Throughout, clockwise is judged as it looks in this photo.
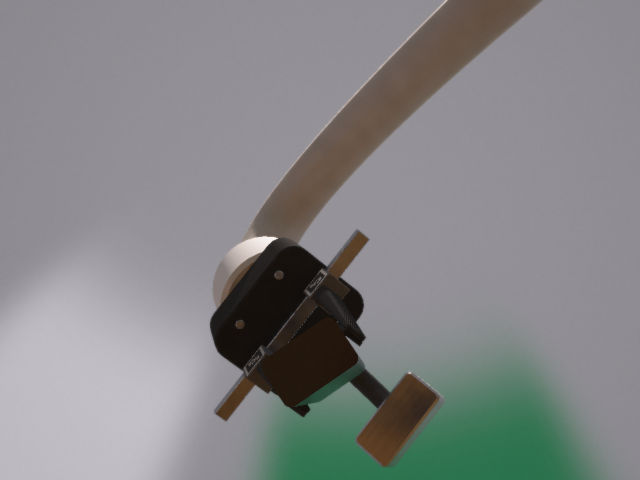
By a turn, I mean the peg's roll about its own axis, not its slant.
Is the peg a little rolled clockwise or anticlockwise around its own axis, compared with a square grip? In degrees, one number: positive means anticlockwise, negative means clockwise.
-17

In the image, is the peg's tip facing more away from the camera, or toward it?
Toward
